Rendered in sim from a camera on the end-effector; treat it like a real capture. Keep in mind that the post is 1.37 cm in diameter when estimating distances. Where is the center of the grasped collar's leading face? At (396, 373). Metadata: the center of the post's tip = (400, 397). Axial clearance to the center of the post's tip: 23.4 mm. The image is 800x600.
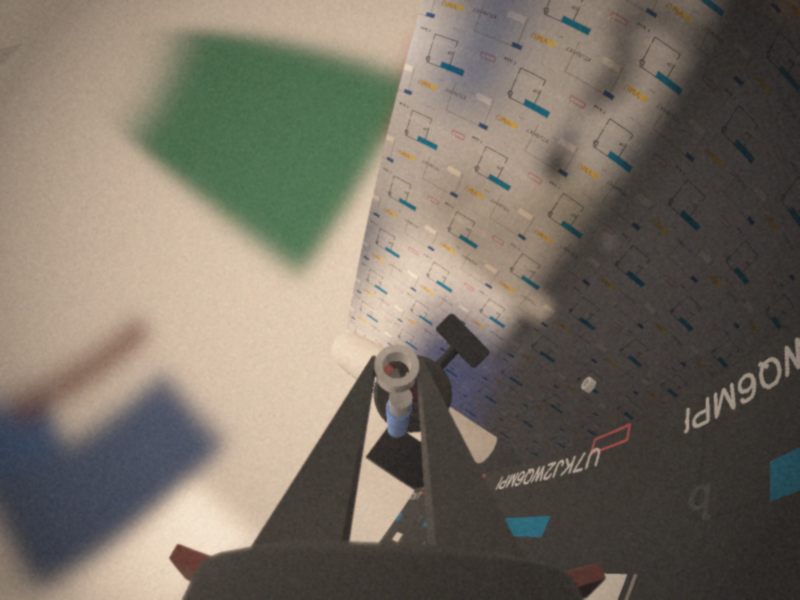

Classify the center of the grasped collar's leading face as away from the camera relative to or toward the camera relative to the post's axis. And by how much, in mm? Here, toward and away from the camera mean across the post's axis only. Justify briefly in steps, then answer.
Leading end at (396, 373), post at (400, 397)
Gap along the axis ≈ 23.4 mm
Pushed straight on, it lands at (395, 385)
Its miss has a component of 11.1 px away from the camera
Scale that way ≈ 1.6 px/mm
Offset = 11.1 / 1.6 = 6.9 mm
Final answer: away, 6.9 mm

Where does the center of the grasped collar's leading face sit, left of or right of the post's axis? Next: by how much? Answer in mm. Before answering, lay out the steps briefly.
Leading end at (396, 373), post at (400, 397)
Gap along the axis ≈ 23.4 mm
Pushed straight on, it lands at (395, 385)
Its miss has a component of 5.8 px left
Scale that way ≈ 1.69 px/mm
Offset = 5.8 / 1.69 = 3.4 mm
Final answer: left, 3.4 mm
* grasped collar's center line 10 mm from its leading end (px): (396, 366)
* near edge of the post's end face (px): (399, 408)
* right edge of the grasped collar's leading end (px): (417, 374)
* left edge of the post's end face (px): (389, 396)
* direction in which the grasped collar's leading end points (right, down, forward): [-0.02, 0.53, 0.85]
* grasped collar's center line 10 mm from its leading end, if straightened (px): (396, 366)
